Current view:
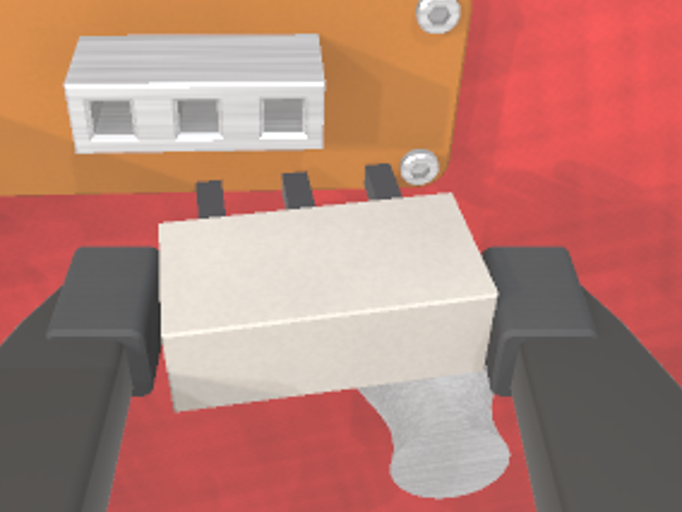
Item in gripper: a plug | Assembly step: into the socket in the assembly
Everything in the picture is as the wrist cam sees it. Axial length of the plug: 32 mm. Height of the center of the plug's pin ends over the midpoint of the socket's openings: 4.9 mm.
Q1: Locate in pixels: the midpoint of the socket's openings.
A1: [198, 119]

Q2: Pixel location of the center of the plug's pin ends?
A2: [294, 182]

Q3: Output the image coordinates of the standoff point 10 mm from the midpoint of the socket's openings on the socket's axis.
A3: [194, 161]

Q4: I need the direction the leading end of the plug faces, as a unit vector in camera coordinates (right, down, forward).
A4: [-0.16, -0.60, 0.78]

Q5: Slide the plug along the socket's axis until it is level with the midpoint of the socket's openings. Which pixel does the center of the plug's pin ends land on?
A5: [292, 162]

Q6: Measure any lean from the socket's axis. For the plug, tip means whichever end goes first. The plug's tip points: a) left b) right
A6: a

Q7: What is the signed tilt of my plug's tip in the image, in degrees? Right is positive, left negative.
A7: -5°

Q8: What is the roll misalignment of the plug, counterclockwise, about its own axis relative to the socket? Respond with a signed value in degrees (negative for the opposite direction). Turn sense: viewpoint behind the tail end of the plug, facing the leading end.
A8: 2

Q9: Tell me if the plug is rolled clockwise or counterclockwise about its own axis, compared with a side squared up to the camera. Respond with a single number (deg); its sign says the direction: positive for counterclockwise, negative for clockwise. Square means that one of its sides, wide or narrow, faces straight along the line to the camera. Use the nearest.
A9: -9

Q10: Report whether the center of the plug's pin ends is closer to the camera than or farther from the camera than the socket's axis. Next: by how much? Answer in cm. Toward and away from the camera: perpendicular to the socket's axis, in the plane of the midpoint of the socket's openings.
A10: 0.73 cm farther

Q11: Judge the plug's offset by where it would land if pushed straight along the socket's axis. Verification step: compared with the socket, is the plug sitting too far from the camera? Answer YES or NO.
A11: YES

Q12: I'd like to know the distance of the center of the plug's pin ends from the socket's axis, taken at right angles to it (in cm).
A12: 1.54
